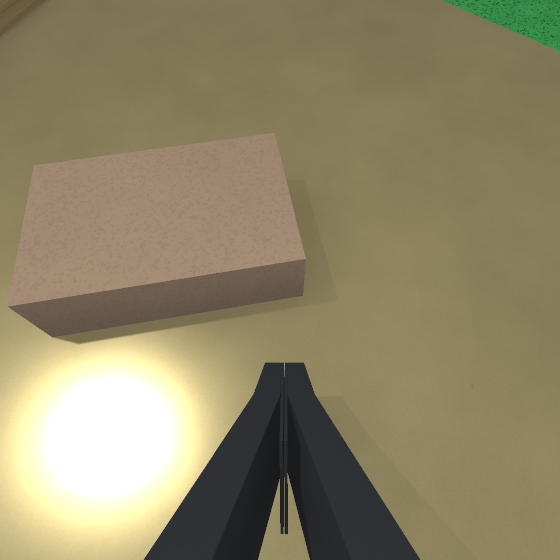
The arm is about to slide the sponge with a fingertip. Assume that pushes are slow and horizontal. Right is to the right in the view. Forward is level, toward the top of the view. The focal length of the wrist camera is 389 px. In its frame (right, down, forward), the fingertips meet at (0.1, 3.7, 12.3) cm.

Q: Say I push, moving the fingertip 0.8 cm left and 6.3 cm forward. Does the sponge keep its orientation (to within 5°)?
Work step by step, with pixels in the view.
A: The push goes from (284, 397) to (263, 236).
In the view, it goes mostly up.
The center of mass is at (168, 230). Projected to the push's height, it's at (163, 219).
The push's line passes right of the center of mass.
Pushing up, right of the center of mass, turns it counterclockwise.
Answer: No.

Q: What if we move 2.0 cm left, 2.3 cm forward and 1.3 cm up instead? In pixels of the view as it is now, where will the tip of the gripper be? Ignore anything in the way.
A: (220, 314)

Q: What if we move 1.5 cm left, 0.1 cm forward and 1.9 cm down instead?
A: (243, 407)
